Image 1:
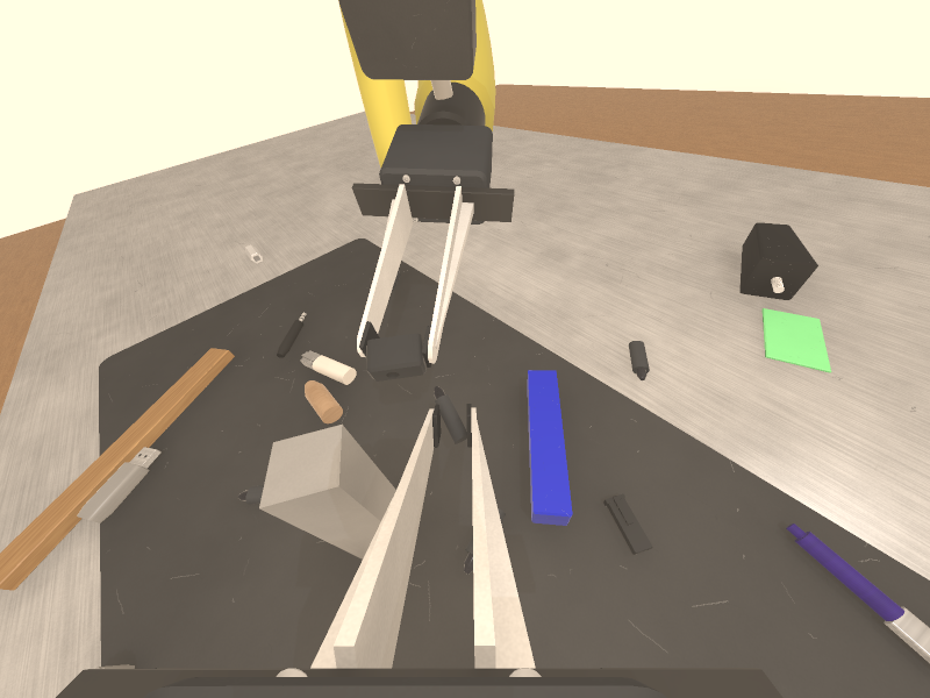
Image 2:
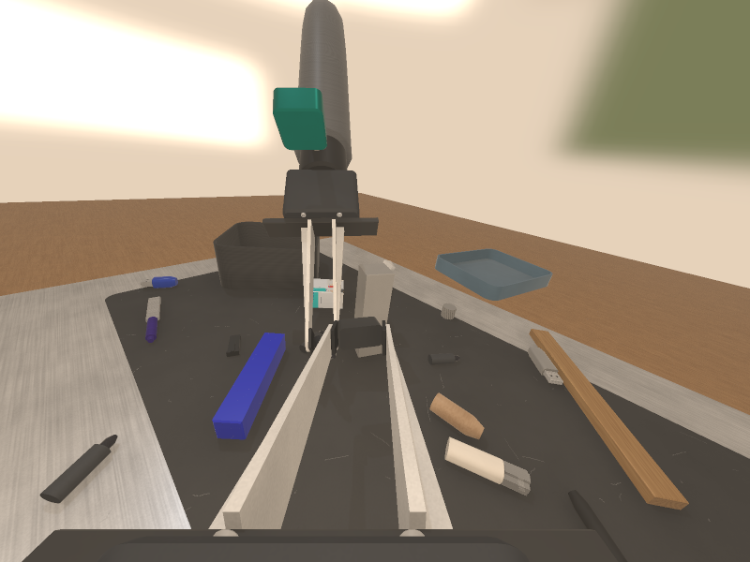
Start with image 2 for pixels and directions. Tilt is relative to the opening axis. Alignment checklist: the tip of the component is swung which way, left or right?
right

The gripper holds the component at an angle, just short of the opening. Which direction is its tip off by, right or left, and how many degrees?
Right, 19 degrees

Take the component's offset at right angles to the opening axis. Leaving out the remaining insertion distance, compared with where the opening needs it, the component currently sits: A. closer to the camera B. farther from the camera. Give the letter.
B

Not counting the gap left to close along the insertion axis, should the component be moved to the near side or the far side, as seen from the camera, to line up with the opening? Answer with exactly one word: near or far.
near

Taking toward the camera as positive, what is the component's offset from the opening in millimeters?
-15.9 mm

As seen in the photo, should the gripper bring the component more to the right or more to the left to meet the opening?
It should bring it more to the right.

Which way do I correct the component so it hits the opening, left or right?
right

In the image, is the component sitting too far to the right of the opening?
No
